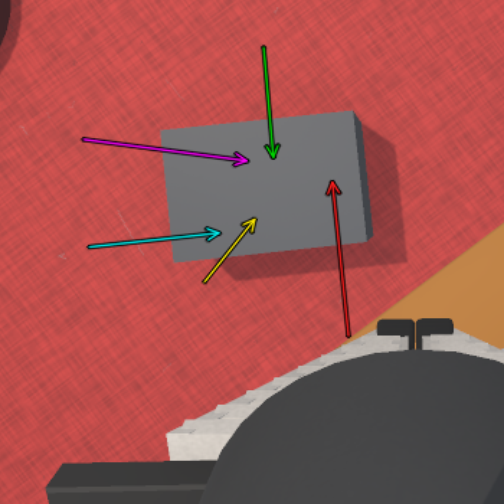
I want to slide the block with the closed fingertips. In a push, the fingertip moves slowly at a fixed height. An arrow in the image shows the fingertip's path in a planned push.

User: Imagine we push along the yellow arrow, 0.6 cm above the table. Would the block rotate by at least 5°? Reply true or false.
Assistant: true
